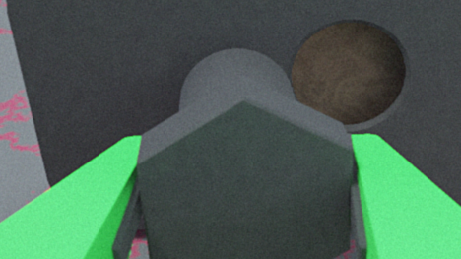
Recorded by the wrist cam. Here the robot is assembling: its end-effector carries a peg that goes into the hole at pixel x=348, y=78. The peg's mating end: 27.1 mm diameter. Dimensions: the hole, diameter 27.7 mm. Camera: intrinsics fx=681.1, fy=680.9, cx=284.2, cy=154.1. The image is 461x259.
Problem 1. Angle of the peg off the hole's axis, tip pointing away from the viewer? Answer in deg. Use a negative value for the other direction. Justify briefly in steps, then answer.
If it were straight, the peg would be seen about 28° from end-on
It's seen about 22° from end-on
Its back end leans 28 - 22 = 6° toward the viewer, so its tip points away from the viewer
=> 6
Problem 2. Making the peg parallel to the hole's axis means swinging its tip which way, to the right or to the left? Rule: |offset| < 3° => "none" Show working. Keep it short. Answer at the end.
Tip at (236, 99)
50 mm back along its center line: (248, 207)
If it were straight, that would be at (217, 228)
The difference has a component of 31.9 px to the right
At about 5.6 px/mm, that's 31.9 / 5.6 = 5.7 mm
Its back end leans asin(5.7 / 50) = 7° that way, so its tip points to the left
=> right
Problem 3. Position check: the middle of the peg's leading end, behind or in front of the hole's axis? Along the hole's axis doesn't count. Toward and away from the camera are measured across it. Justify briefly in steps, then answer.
Tip at (236, 99), hole at (348, 78)
Gap along the axis ≈ 2.8 mm
Pushed straight in, it lands at (237, 94)
Its miss has a component of 16.6 px away from the viewer
Scale that way ≈ 3.7 px/mm
Offset = 16.6 / 3.7 = 4.5 mm
=> behind
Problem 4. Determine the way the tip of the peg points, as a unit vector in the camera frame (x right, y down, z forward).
[-0.10, -0.45, 0.89]
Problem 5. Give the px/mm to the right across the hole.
4.1
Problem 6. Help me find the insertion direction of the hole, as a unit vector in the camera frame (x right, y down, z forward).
[0.01, -0.53, 0.85]
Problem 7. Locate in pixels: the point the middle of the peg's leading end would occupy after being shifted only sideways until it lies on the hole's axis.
(349, 83)
